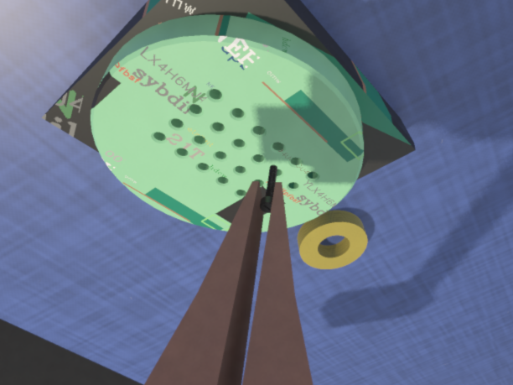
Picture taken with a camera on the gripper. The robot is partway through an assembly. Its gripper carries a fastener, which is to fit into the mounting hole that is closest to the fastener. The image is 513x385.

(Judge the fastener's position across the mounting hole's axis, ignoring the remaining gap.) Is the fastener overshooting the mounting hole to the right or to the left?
left

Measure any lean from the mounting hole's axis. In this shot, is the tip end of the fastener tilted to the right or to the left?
It's tilted to the right.

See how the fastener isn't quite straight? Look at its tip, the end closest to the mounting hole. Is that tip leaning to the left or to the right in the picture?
Right

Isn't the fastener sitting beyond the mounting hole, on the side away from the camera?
No

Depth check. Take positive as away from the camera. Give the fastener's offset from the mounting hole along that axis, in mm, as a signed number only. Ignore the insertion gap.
-1

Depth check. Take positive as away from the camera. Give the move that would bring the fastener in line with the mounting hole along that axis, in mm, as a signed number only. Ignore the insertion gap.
+1
